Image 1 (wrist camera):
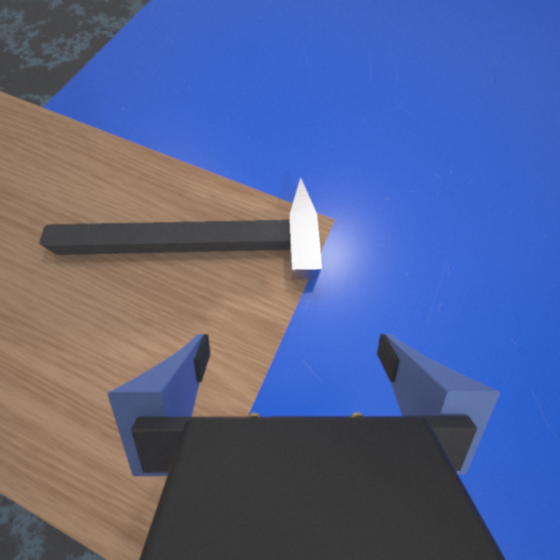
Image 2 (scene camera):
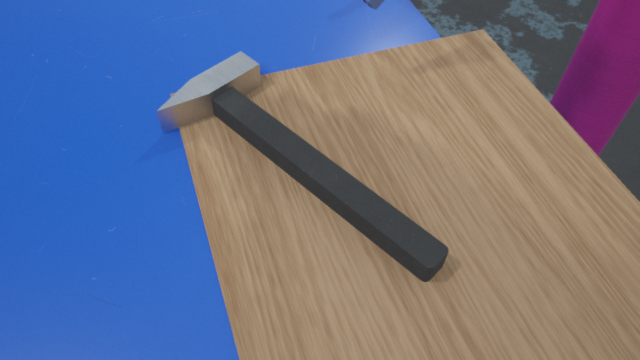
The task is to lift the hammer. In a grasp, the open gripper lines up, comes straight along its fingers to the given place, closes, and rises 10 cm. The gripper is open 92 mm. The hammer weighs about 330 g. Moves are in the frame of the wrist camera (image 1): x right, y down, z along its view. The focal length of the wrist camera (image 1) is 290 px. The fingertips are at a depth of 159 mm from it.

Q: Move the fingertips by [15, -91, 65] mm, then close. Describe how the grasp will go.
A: The fingers miss it, and close on air.

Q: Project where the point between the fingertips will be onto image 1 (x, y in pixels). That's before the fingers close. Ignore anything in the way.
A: [309, 206]

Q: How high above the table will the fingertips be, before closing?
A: 45 mm

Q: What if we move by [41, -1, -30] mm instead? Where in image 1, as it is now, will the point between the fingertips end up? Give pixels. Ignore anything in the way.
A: [389, 357]

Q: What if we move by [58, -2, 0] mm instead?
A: [399, 340]

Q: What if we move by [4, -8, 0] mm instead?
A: [301, 330]

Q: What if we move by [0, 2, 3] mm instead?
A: [294, 345]
